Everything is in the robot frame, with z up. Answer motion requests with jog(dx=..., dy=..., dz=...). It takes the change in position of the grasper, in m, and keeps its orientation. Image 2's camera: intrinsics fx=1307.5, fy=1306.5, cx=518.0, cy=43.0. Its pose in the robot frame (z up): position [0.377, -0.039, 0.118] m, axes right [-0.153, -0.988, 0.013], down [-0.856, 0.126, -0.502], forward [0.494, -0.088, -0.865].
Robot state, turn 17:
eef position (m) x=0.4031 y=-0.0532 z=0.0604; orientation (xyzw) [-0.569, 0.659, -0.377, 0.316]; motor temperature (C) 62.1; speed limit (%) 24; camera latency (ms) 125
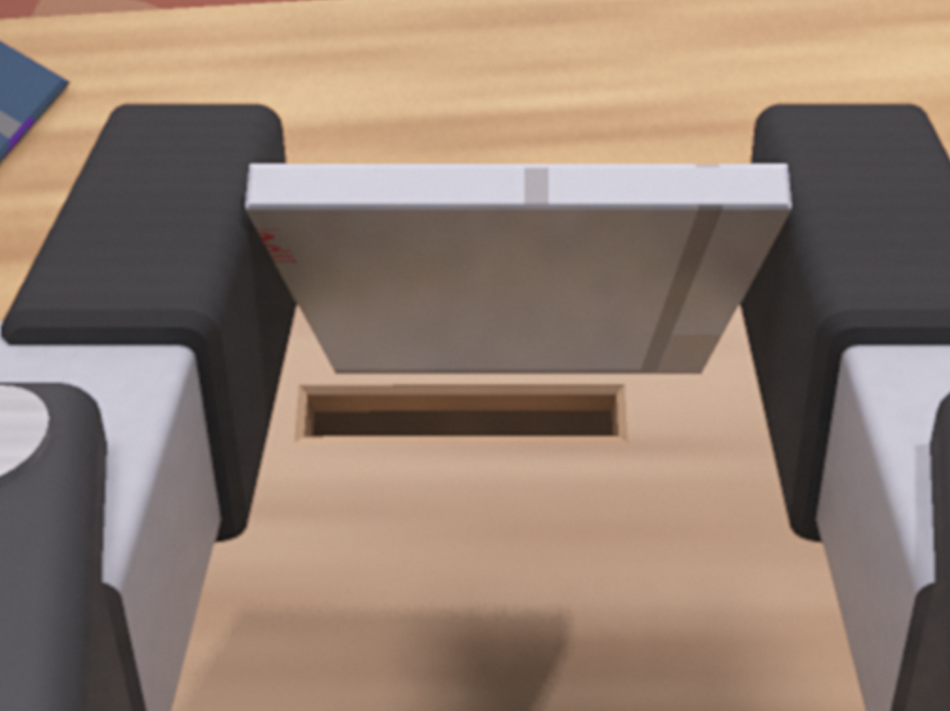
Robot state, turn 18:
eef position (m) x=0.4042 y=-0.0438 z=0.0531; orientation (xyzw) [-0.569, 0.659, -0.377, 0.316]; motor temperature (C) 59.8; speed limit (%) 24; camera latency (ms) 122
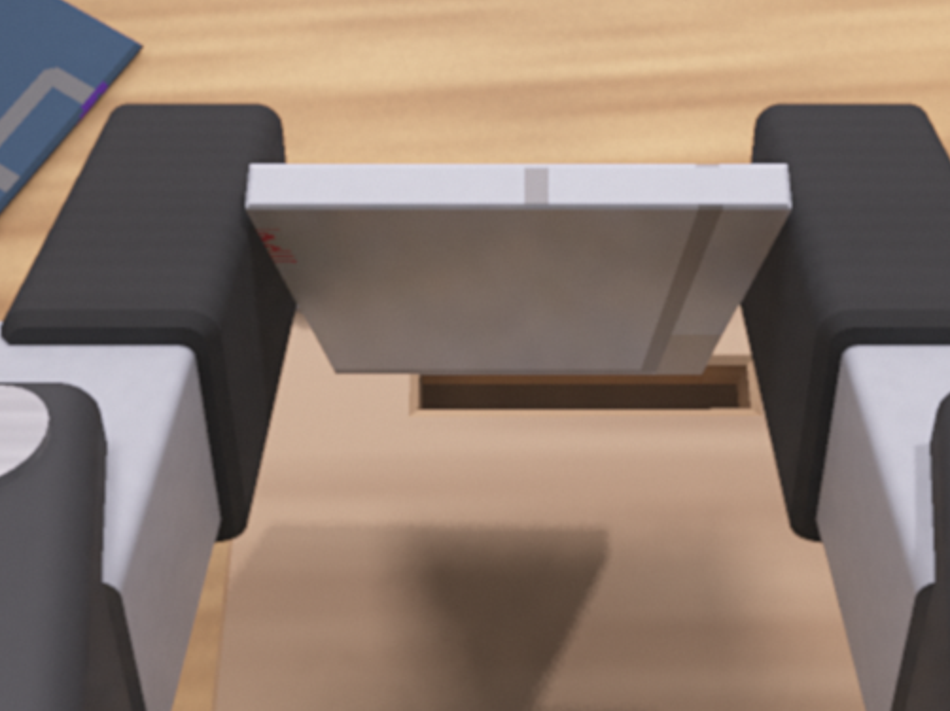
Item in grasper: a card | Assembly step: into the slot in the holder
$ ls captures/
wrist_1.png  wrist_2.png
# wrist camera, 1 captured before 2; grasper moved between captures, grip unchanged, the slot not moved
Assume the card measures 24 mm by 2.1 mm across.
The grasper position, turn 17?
x=0.4031 y=-0.0532 z=0.0604

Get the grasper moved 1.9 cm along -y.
jog(dx=0.0000, dy=-0.0190, dz=0.0000)

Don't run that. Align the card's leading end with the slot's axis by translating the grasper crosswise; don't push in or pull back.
jog(dx=0.0013, dy=-0.0055, dz=0.0000)
